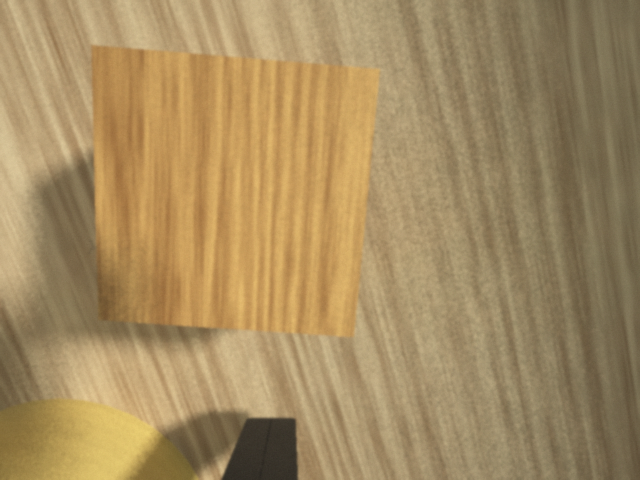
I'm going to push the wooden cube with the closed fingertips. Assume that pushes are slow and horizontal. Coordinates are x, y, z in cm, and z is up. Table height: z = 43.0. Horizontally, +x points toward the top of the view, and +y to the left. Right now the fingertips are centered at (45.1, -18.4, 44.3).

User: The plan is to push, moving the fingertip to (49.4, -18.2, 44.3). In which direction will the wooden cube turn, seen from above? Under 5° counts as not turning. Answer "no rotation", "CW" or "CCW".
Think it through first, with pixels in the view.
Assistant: The push goes from (272, 426) to (259, 255).
In the view, it goes mostly up.
The center of mass is at (253, 193). Projected to the push's height, it's at (258, 192).
The push's line passes through the center of mass.
Pushing up, through the center of mass, slides it with almost no turn.
Answer: no rotation
